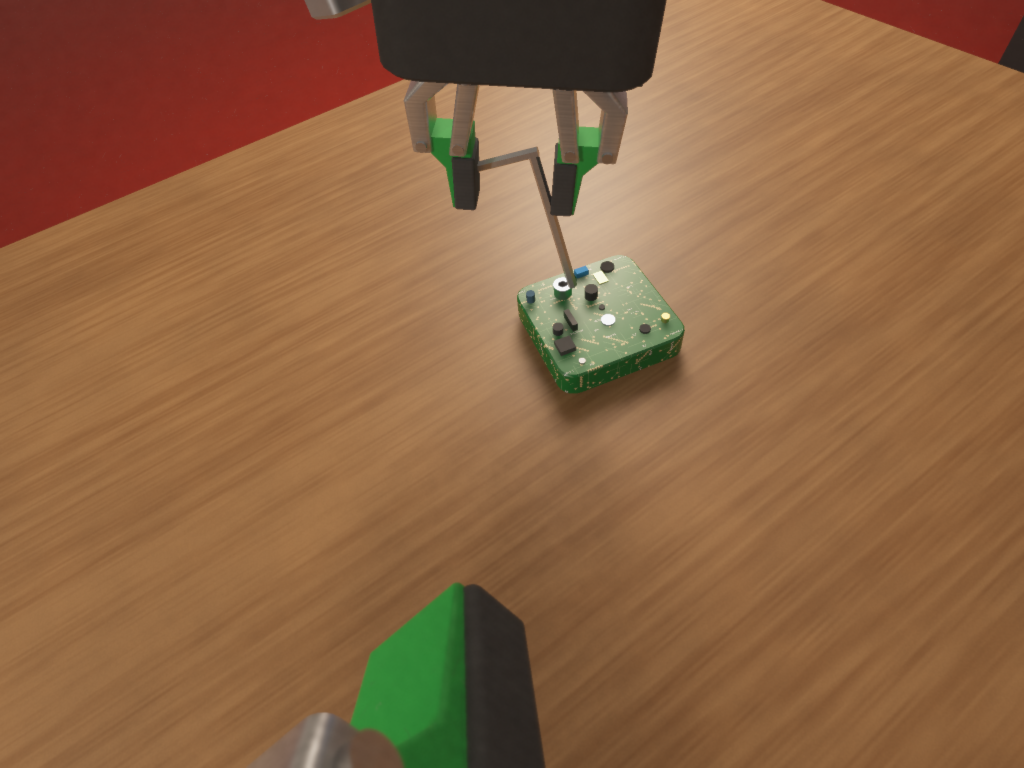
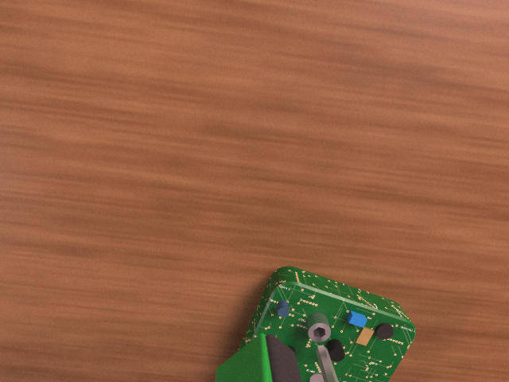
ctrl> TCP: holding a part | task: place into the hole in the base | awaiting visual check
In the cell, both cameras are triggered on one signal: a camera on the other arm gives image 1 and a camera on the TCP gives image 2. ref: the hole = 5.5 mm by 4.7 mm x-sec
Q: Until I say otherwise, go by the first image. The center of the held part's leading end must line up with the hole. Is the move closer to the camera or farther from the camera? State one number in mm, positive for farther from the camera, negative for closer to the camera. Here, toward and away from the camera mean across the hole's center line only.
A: +4
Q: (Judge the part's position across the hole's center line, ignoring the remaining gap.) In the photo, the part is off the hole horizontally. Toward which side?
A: The right side
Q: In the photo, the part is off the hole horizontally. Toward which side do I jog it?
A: The left side
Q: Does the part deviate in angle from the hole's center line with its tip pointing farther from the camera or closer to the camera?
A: Closer
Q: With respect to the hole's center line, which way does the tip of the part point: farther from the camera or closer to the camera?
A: Closer
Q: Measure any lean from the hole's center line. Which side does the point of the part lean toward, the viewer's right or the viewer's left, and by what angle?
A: The viewer's right, 13°
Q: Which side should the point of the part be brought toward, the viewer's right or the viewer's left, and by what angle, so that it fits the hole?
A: The viewer's left, 13°
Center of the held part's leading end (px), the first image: (572, 286)
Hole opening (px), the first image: (562, 284)
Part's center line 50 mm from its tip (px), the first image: (546, 197)
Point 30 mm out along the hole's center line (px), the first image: (561, 237)
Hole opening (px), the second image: (319, 332)
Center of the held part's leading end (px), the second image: (321, 350)
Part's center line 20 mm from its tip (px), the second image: (330, 378)
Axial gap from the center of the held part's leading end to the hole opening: 2 mm
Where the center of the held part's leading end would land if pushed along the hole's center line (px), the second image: (320, 345)
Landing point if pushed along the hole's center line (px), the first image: (572, 289)
